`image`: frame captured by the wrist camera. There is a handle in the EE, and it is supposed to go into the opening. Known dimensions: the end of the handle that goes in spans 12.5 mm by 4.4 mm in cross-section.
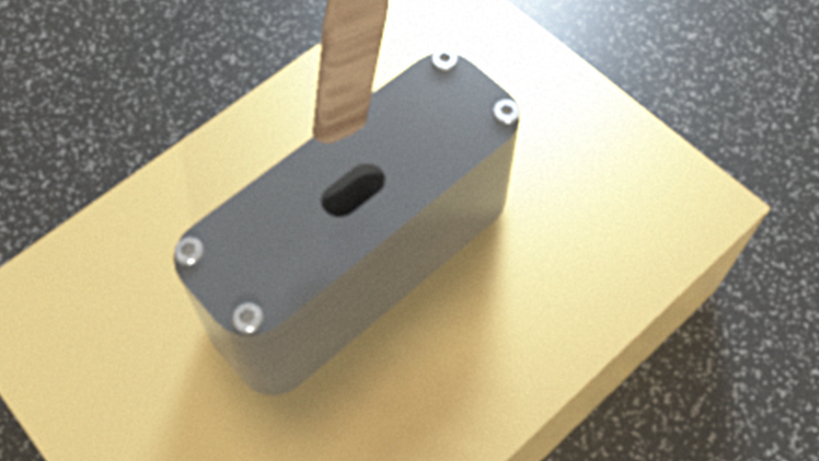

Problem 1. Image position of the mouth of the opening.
[353, 189]
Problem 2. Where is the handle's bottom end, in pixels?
[338, 134]
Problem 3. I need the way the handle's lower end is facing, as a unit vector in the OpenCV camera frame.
[-0.10, 0.40, 0.91]
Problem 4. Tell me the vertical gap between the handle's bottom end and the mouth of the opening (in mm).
19.0
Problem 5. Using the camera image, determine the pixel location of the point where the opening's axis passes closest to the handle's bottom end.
[348, 145]
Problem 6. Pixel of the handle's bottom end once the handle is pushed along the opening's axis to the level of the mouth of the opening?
[343, 178]
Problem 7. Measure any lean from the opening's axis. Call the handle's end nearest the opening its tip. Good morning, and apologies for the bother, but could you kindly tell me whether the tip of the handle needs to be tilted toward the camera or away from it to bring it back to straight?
Toward
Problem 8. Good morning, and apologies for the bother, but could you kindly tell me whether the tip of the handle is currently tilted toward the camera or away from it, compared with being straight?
Away
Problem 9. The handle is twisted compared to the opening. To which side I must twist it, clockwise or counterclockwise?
Counterclockwise
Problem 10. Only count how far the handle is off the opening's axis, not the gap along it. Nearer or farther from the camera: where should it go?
nearer
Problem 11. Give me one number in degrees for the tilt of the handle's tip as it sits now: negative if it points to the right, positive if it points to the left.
+7°
